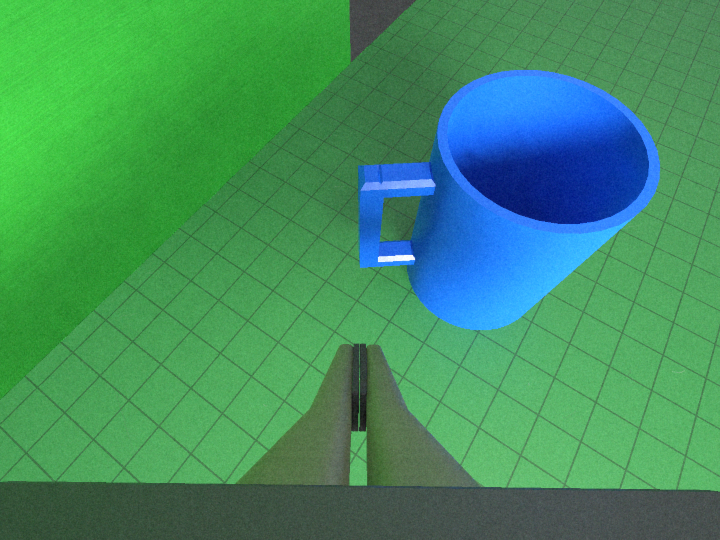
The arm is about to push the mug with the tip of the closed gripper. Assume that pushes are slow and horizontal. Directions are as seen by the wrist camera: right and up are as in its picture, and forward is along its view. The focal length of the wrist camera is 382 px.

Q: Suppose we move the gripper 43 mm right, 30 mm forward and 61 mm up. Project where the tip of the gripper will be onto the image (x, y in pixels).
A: [463, 196]

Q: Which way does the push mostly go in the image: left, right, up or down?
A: up

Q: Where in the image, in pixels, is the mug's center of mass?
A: [482, 227]

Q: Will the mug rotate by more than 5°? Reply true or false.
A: true

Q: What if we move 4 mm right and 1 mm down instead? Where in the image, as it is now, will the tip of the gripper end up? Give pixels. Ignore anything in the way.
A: [372, 363]

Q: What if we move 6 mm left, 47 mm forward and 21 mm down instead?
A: [347, 381]

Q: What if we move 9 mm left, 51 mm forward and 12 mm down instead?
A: [340, 361]

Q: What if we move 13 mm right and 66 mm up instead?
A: [399, 164]
